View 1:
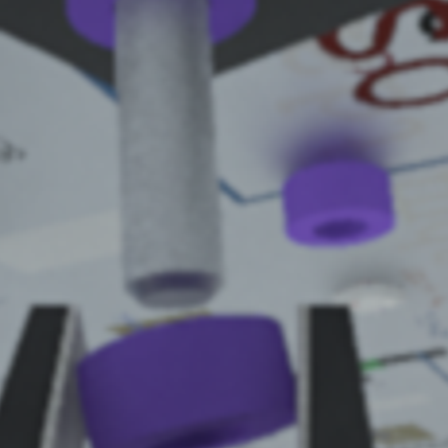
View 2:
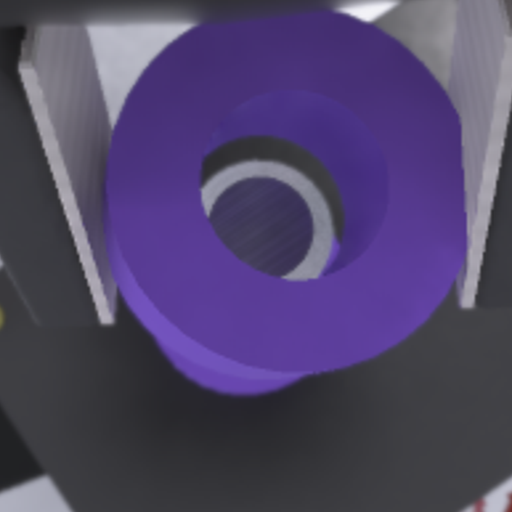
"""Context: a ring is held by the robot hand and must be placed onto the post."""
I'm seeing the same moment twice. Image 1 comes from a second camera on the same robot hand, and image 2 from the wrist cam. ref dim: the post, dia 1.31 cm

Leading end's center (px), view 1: (178, 348)
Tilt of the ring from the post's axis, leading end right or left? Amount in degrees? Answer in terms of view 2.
Left, 9°
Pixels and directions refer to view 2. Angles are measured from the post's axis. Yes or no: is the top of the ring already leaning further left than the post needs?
no
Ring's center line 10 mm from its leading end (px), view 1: (195, 426)
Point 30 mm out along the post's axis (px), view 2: (281, 136)
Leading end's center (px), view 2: (263, 216)
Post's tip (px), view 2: (260, 228)
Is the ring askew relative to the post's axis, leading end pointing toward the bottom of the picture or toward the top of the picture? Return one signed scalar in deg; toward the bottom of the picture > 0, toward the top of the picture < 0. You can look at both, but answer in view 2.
0
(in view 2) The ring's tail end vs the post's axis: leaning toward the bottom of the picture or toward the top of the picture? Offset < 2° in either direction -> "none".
none
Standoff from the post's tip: 0.6 cm
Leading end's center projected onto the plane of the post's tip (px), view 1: (175, 300)
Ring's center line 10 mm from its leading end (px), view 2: (290, 189)
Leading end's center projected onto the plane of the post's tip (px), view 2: (260, 230)
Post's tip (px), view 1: (175, 300)
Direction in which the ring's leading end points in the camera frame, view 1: [-0.24, -0.94, 0.23]
